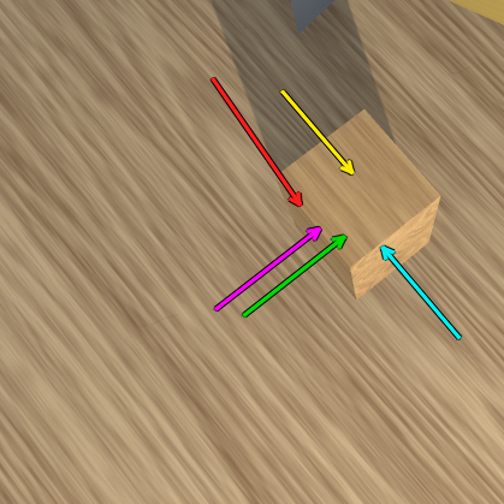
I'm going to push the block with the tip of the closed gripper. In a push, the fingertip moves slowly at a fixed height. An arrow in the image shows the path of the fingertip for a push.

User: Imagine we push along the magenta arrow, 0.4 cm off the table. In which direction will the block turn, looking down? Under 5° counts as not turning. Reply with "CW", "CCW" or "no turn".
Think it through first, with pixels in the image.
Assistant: The push goes from [216, 308] to [319, 229].
In the image, it goes mostly right.
The center of mass is at [360, 213]. Projected to the push's height, it's at [361, 231].
The push's line passes above the center of mass.
Pushing right, above the center of mass, turns it clockwise.
Answer: CW
